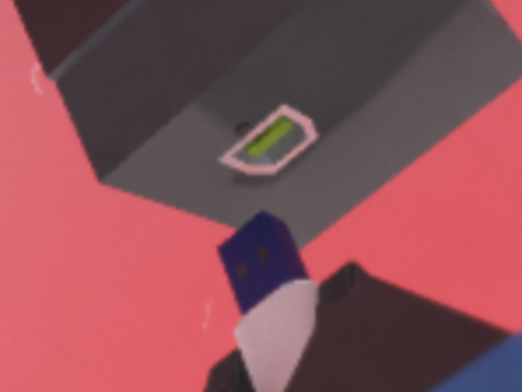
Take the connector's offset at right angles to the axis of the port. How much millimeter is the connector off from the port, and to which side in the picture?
7 mm to the left
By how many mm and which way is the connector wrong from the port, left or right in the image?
7 mm left
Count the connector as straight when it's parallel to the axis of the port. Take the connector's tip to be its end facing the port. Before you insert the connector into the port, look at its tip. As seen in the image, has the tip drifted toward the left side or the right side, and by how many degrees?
The right side, 4 degrees
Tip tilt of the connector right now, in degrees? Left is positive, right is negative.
-4°
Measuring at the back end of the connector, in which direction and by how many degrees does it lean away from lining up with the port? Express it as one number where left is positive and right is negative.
+4°
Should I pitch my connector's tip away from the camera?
No.
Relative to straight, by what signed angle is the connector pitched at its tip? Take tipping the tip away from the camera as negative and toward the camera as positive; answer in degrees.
-8°
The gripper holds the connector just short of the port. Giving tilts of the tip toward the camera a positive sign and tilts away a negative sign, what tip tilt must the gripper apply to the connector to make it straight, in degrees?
+8°
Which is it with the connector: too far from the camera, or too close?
Too far from the camera, 8 mm.
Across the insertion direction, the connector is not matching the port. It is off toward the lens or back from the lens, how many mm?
Back from the lens, 8 mm.
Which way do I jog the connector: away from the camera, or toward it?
toward
